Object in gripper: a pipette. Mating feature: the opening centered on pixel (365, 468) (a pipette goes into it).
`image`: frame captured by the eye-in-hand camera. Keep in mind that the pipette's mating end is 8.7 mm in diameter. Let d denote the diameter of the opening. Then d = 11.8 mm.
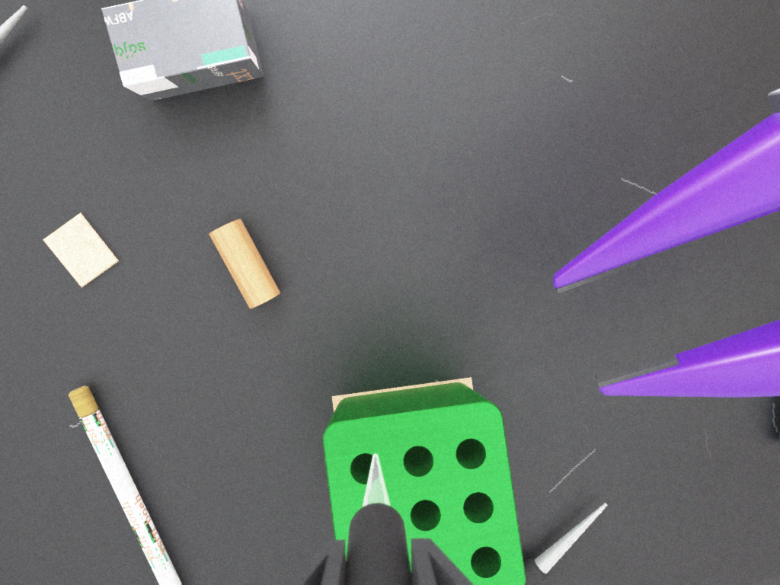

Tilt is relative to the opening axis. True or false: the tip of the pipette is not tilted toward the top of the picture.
False

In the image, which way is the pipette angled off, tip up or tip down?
Tip up

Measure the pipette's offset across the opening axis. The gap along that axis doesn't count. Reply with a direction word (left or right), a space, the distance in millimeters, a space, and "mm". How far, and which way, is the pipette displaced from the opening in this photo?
right 4 mm

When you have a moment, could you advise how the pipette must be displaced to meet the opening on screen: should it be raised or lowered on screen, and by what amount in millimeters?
Lowered, 12 mm
